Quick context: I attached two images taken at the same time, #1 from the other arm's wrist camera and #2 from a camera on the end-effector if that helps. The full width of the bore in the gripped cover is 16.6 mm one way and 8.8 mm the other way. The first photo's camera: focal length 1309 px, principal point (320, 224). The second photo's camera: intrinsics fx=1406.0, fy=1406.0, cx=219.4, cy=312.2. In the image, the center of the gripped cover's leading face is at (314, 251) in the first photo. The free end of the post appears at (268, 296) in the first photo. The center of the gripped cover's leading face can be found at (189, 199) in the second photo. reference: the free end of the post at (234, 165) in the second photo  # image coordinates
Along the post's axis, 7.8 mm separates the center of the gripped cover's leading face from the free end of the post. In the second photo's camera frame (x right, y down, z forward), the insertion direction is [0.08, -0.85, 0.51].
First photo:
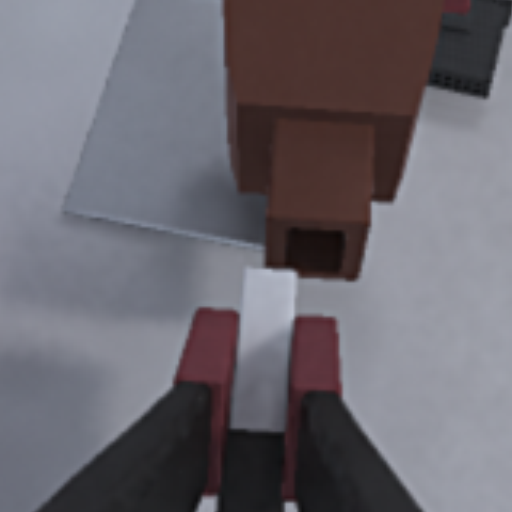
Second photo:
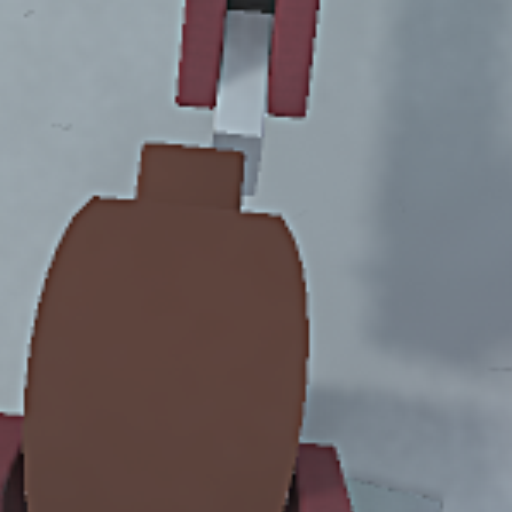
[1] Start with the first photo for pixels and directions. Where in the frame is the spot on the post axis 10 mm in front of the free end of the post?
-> (273, 238)
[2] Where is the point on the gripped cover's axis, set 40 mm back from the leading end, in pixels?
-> (328, 23)
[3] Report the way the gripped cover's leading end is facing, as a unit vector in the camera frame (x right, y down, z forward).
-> [-0.05, 0.91, -0.40]
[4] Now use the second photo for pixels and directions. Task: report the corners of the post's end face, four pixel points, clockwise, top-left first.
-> (213, 131), (263, 137), (254, 196), (207, 191)
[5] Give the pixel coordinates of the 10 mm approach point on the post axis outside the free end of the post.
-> (229, 218)
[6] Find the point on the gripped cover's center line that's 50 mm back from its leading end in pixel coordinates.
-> (158, 479)
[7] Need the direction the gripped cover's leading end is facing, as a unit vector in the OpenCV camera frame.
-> [0.07, -0.77, 0.64]
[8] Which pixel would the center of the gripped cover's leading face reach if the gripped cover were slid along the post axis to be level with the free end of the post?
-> (194, 158)
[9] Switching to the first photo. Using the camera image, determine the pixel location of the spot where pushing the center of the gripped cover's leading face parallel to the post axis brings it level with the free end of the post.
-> (311, 296)
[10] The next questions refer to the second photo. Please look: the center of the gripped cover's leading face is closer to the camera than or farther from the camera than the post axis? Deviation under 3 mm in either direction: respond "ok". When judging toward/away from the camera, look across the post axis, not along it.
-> ok
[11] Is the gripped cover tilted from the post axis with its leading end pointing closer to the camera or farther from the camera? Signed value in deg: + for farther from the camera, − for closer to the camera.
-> 9
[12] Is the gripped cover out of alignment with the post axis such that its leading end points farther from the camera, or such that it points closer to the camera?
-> farther
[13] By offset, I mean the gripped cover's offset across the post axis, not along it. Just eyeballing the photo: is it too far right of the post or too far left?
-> It's too far left.
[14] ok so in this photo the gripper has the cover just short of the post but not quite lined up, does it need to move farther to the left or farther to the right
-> farther to the right
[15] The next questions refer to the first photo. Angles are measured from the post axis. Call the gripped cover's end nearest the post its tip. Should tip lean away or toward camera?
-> toward
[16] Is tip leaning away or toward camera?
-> away
